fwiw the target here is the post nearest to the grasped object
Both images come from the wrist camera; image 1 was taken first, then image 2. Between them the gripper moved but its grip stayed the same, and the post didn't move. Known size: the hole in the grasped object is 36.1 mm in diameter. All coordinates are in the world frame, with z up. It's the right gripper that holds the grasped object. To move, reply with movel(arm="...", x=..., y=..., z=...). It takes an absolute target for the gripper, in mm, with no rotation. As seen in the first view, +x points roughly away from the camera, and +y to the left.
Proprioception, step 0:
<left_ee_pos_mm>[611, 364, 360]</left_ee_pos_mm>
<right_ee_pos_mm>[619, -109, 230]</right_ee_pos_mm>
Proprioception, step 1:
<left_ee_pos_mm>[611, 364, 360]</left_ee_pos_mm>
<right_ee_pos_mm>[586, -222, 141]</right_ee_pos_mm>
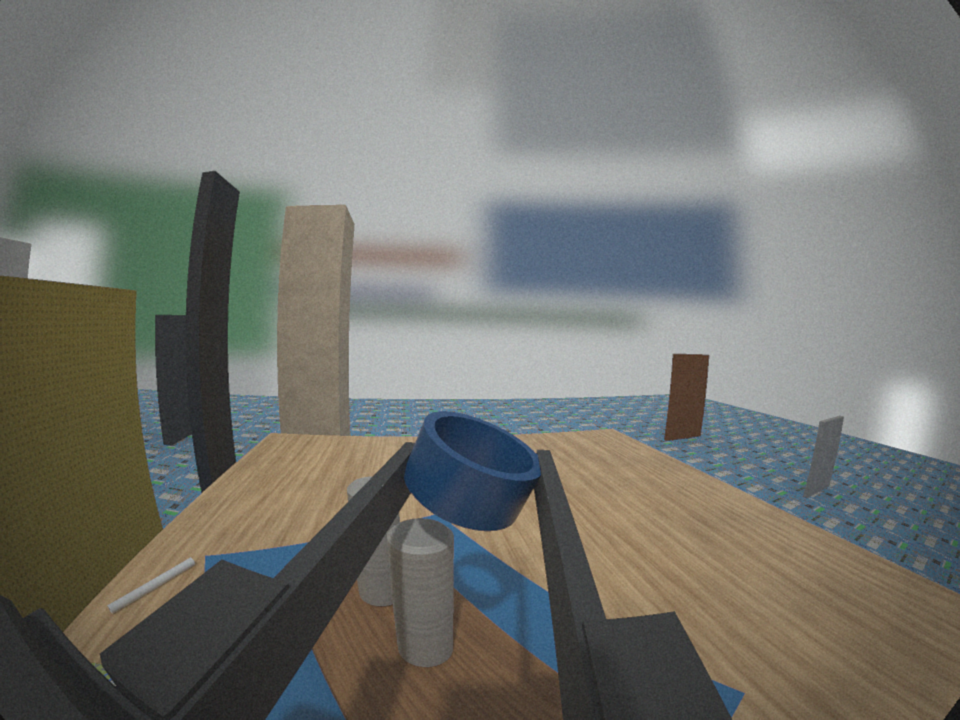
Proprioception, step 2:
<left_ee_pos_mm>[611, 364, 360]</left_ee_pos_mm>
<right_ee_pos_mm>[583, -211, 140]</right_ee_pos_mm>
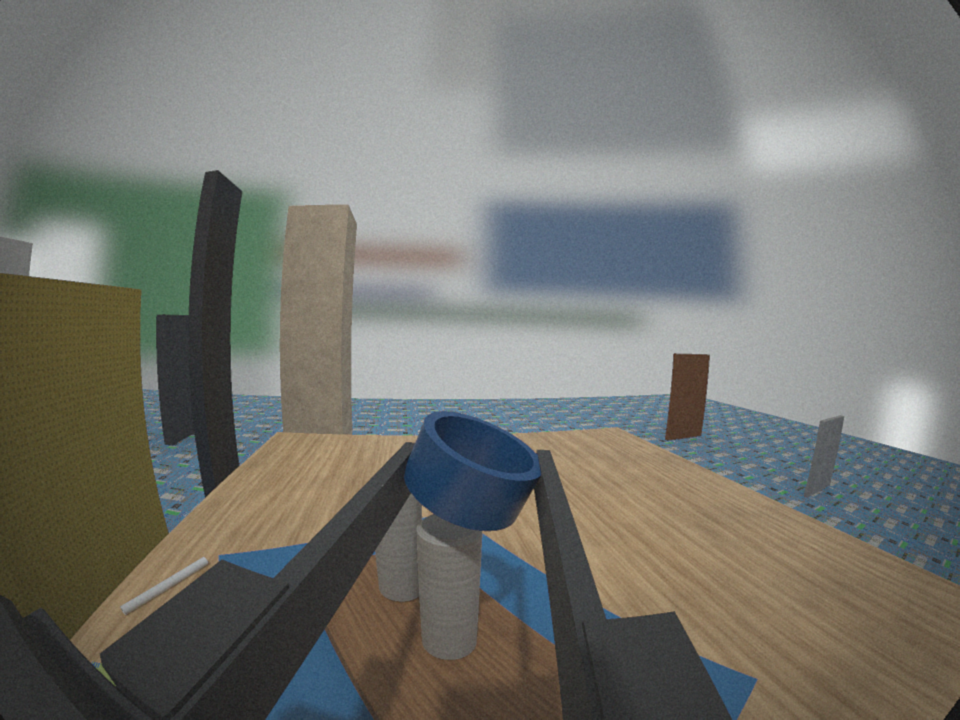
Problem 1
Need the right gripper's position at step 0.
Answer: [619, -109, 230]
